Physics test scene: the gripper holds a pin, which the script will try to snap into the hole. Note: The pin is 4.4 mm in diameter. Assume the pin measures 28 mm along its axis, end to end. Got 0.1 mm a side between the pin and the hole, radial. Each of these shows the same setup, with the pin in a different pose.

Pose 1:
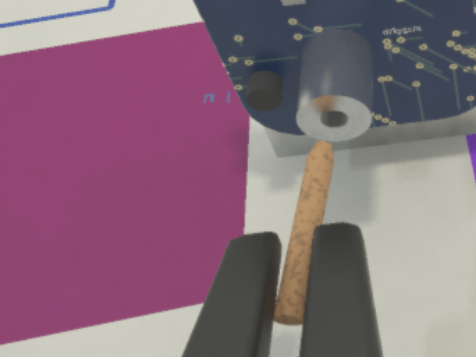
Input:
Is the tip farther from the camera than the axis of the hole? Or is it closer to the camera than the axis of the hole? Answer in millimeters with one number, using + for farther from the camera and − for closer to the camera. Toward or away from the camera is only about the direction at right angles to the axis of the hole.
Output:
2

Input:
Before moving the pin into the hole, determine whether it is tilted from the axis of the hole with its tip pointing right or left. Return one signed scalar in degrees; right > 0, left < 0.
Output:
7

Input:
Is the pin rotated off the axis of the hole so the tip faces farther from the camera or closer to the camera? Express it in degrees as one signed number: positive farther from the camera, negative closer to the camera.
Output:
-6

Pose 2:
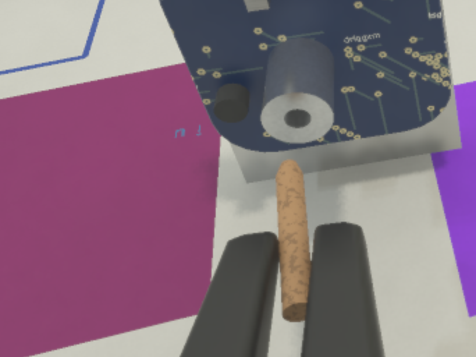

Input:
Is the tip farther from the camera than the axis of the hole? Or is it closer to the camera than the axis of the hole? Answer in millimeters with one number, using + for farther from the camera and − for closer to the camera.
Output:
2

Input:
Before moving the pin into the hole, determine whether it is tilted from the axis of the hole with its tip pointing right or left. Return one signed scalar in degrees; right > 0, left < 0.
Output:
-6

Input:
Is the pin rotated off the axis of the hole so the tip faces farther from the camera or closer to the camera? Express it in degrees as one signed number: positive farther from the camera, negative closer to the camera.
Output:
3

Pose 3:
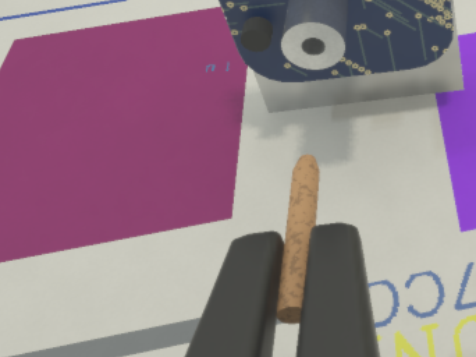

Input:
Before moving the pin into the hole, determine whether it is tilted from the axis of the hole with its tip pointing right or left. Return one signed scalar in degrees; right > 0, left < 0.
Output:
-1

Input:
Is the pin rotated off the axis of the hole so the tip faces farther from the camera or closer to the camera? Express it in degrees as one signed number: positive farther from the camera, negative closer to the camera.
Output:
1

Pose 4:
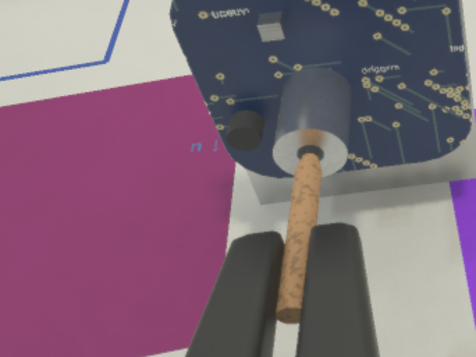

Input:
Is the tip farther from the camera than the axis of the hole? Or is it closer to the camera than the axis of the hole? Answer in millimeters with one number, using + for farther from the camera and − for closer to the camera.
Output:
0

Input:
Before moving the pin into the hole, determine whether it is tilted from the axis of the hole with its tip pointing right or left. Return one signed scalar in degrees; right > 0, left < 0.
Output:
0

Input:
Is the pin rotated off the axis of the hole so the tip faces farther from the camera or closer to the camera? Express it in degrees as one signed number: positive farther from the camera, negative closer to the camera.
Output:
0
